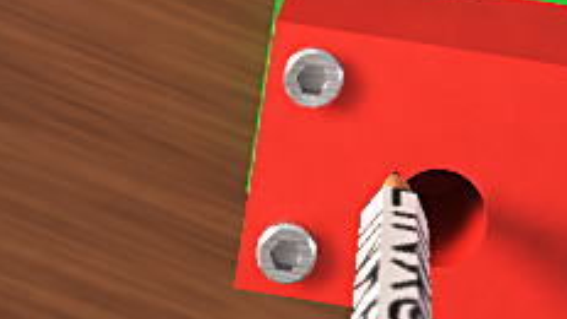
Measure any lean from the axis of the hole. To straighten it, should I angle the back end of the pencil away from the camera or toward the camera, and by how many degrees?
Toward the camera, 3 degrees
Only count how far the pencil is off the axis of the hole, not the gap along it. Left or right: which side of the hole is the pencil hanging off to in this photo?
left
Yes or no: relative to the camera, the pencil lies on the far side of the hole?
No
